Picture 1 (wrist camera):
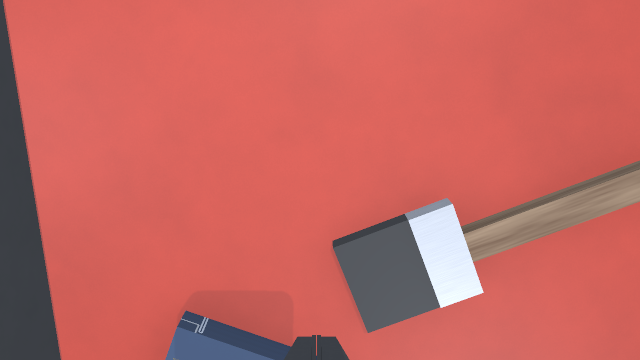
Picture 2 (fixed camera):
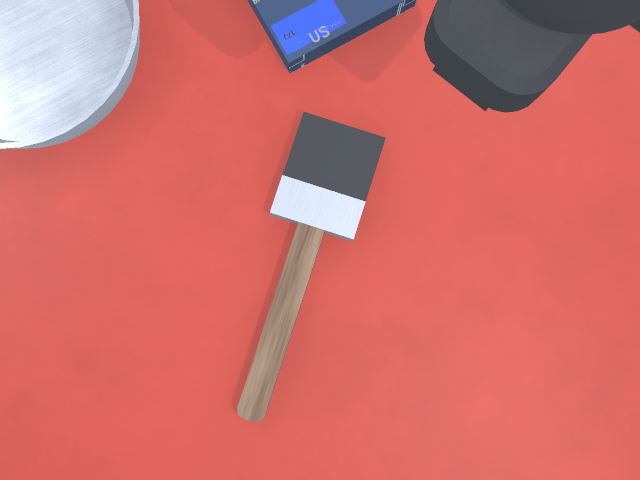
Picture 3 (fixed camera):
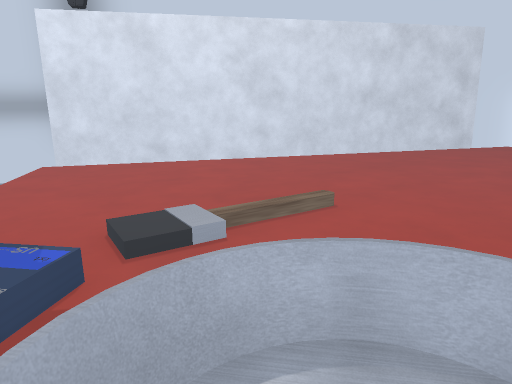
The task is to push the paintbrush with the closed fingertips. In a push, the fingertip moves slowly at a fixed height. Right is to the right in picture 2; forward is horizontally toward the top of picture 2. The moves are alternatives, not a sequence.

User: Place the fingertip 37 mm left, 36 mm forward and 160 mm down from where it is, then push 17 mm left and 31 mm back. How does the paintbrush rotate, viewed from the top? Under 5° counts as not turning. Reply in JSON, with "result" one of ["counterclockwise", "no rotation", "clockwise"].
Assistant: {"result": "no rotation"}

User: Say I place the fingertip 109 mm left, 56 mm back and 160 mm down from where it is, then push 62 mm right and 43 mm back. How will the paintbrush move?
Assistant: It slides, and turns counterclockwise by about 35° (seen from above).

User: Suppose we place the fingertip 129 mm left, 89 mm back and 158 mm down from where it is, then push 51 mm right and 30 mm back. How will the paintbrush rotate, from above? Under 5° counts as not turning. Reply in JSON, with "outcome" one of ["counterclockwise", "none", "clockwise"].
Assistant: {"outcome": "counterclockwise"}

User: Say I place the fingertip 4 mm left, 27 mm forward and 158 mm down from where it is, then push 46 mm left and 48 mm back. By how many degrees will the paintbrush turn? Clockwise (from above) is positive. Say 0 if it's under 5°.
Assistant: -8

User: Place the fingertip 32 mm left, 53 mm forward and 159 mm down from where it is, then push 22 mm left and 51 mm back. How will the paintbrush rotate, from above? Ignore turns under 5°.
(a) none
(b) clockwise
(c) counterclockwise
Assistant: a

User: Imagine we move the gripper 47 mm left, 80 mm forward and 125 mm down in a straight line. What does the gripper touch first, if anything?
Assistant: Nothing

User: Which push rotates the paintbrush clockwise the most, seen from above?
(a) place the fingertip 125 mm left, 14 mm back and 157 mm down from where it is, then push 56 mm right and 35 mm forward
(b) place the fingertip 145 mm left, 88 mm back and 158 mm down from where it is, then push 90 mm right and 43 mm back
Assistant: (a)
